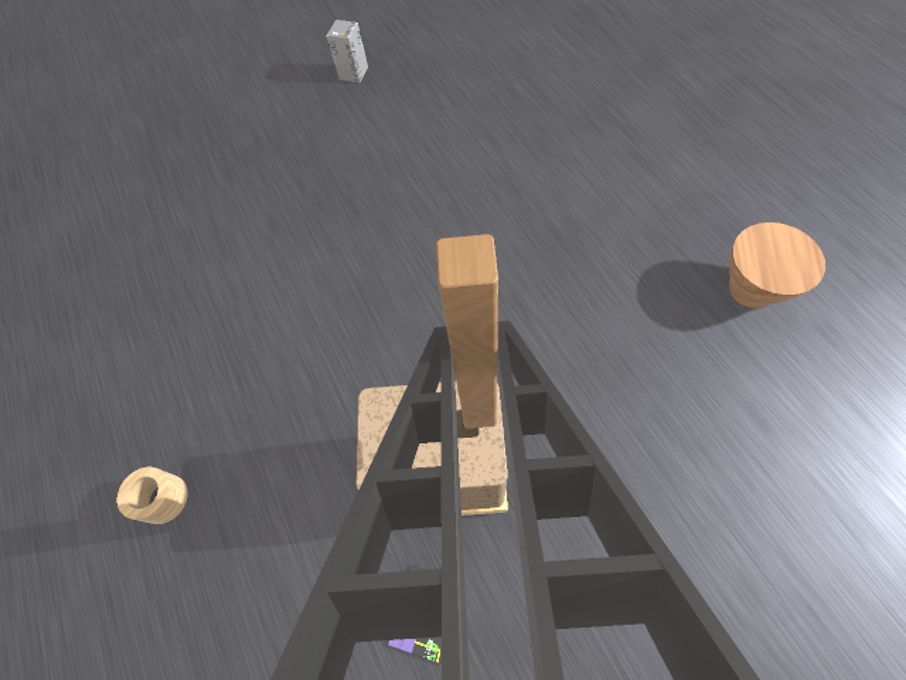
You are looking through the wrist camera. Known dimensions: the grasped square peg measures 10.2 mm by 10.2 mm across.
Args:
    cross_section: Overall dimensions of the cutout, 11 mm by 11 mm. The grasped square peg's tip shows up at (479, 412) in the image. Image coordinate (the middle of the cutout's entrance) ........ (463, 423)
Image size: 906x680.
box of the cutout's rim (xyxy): [448, 408, 479, 439]
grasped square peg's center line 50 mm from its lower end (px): (473, 346)
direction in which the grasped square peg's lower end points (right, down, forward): [0.07, 0.43, 0.90]
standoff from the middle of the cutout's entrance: 29.5 mm
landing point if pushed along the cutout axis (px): (481, 437)
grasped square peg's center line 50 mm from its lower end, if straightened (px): (474, 344)
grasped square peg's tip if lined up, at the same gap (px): (459, 396)
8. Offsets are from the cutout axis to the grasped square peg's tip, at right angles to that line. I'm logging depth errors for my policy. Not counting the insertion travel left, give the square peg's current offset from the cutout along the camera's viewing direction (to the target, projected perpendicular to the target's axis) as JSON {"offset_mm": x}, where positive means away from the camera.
{"offset_mm": -6.0}
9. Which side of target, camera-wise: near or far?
Near.
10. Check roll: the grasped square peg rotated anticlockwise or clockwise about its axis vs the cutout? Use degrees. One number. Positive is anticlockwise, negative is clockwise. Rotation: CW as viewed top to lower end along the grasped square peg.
0.2
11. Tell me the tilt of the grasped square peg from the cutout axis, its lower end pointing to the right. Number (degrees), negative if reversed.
0.3
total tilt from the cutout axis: 0.5°
